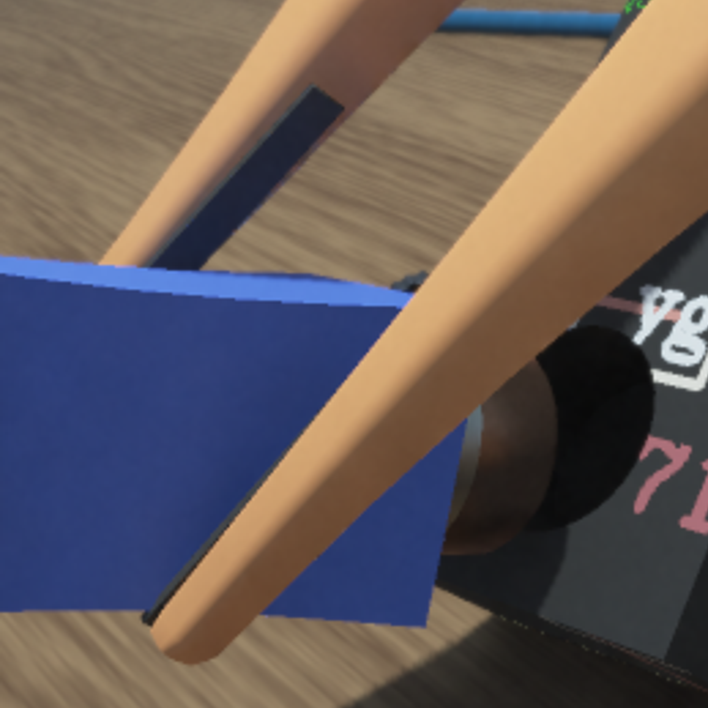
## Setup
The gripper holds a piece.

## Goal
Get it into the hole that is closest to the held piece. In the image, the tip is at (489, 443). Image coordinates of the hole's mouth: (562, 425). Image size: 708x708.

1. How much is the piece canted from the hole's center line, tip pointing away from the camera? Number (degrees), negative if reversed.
-3
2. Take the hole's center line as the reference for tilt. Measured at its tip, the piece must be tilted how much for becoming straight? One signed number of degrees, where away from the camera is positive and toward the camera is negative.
+3°
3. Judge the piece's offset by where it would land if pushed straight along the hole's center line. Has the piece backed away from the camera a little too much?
Yes
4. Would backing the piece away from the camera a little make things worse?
Yes
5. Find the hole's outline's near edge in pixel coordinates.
(633, 467)
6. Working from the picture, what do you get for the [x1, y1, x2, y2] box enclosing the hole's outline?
[473, 325, 654, 531]
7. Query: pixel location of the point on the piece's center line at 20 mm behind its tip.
(321, 435)
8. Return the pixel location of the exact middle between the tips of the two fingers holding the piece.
(96, 511)
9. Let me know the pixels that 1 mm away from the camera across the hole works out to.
6.9
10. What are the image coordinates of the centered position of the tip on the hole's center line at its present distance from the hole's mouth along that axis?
(532, 405)
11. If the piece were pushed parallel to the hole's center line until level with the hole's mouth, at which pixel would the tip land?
(520, 462)
